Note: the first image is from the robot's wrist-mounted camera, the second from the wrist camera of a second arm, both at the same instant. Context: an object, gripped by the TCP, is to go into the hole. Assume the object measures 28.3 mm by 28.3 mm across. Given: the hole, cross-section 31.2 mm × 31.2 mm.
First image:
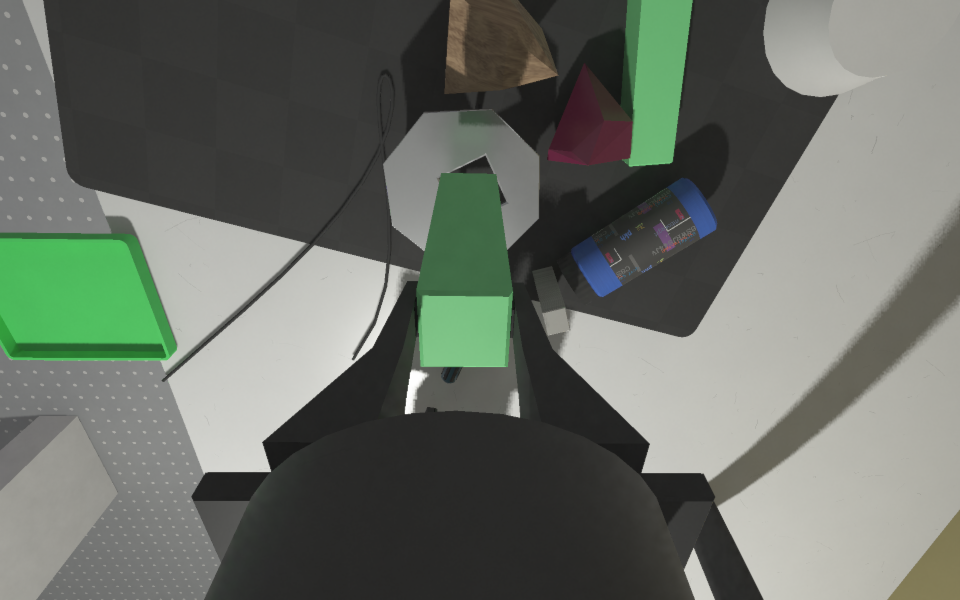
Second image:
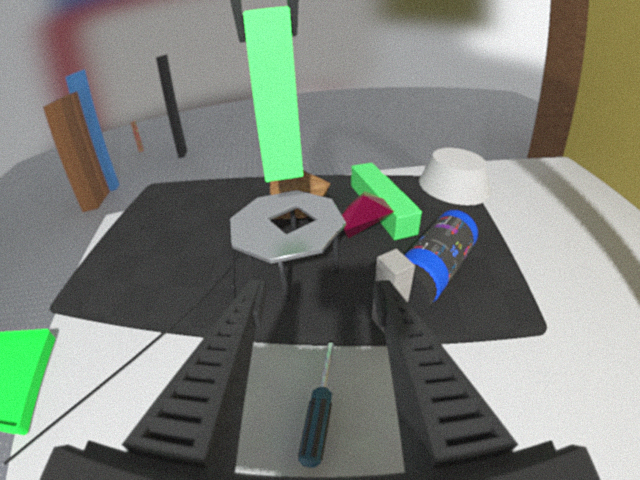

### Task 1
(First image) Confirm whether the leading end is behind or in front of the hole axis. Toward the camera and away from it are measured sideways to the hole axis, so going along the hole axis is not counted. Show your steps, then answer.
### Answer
The first image: leading end at (468, 199), hole at (473, 190)
The second image: leading end at (282, 171), hole at (292, 218)
Let g be the gap along the axis, d the offset away from the first image's camera, and s the offset to the right in the first image
s ≈ -2.5 mm
In the first image it looks 4.6 mm out along the axis: 0.28 g + 0.96 d + 0.01 s = 4.6
In the second image it looks 37.3 mm out along the axis: 0.83 g - 0.55 d + 0.03 s = 37.3
Solving: g = 40.4 mm, d = -7.0 mm
=> in front
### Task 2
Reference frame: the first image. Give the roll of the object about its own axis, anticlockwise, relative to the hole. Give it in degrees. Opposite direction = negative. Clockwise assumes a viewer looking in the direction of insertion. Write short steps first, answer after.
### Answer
Across its leading end, its midline runs from (444, 199) to (493, 199)
Matched to the hole, that would run from (446, 209) to (490, 189)
So it's rolled about 27° clockwise
=> -27
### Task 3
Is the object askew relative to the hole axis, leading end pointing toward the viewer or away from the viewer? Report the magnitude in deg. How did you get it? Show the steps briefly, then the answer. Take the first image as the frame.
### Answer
If it were straight, the object would be seen about 17° from end-on
It's seen about 19° from end-on
Its tail end leans 19 - 17 = 2° away from the viewer, so its leading end points toward the viewer
=> 2° toward
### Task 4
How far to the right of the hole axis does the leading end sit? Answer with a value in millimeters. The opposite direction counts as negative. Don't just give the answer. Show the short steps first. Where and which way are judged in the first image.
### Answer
Leading end at (468, 199), hole at (473, 190)
Gap along the axis ≈ 40.3 mm
Pushed straight in, it lands at (469, 179)
Its miss has a component of 4.1 px to the left
Scale that way ≈ 1.65 px/mm
Offset = 4.1 / 1.65 = 2.5 mm
=> -2.5
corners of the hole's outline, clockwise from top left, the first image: (438, 178), (485, 155), (506, 202), (461, 223)
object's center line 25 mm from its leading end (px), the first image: (468, 216)
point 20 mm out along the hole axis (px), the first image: (473, 200)
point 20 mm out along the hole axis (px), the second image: (289, 197)
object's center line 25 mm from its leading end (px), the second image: (279, 142)
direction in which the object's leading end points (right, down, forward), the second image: [0.05, 0.77, 0.63]
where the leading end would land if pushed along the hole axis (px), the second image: (288, 214)
